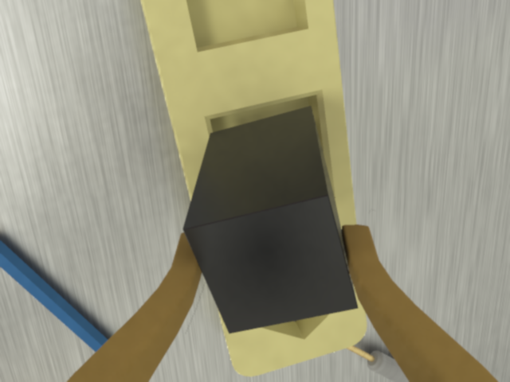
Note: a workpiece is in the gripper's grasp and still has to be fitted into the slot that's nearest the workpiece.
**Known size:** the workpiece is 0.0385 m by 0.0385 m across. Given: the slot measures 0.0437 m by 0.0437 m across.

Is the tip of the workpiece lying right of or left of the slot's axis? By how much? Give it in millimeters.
left, 2.9 mm
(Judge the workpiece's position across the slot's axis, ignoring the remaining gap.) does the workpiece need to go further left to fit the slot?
no
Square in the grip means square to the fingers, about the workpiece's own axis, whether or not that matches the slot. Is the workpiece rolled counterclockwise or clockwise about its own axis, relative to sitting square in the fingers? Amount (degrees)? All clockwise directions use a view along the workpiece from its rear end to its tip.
counterclockwise, 13 degrees
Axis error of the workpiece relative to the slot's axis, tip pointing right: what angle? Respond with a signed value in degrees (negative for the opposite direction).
15
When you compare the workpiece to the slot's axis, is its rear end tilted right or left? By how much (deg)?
left, 15 degrees
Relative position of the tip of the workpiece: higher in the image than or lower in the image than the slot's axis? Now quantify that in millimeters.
higher, 1.5 mm
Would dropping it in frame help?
Yes
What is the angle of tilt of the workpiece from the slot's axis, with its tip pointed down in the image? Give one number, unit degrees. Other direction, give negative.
-8
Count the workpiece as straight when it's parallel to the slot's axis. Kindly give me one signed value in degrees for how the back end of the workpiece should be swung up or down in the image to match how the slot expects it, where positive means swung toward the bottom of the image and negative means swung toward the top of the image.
-8°
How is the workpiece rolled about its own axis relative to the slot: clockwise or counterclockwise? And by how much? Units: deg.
counterclockwise, 7 degrees
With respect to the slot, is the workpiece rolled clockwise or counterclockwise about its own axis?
counterclockwise
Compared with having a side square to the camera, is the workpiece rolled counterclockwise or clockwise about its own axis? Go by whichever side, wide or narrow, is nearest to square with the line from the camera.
counterclockwise
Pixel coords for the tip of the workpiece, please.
x=274, y=164
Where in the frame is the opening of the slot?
x=274, y=159
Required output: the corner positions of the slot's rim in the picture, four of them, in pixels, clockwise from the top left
x=210, y=120, x=318, y=95, x=330, y=195, x=232, y=220
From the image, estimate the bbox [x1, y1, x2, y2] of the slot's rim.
[210, 95, 330, 220]
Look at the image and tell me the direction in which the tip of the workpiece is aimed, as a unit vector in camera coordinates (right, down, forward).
[0.03, -0.49, 0.87]
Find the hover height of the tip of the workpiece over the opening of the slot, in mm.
10.4 mm
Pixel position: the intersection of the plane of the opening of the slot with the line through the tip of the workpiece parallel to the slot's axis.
x=267, y=156
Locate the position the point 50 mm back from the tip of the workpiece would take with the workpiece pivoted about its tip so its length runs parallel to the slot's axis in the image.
x=318, y=216
